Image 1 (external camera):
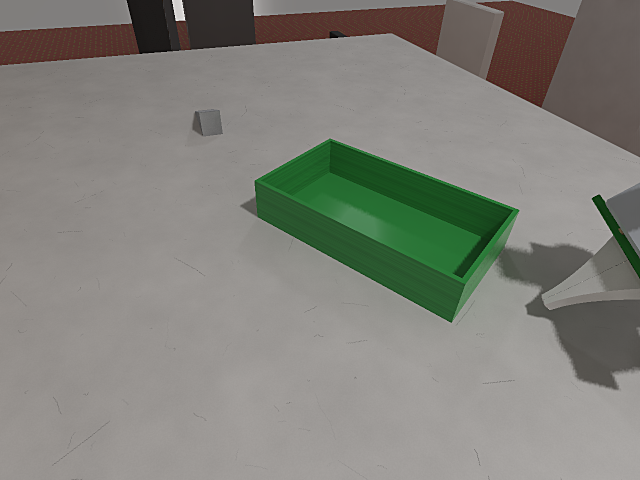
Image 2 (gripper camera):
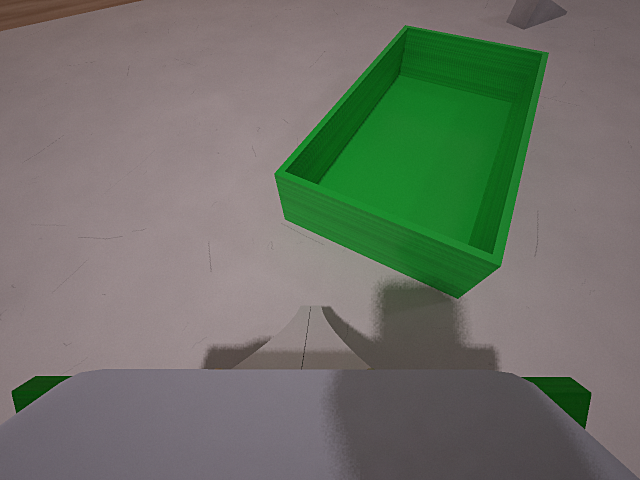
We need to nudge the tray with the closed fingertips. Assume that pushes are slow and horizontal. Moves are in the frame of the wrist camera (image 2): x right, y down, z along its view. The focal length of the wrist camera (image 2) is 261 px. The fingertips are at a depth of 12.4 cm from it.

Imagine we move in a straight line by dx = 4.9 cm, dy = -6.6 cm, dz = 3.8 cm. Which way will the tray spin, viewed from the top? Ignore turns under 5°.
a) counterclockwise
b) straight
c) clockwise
b

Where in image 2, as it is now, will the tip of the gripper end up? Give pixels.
(391, 189)

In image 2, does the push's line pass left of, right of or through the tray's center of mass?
Through it
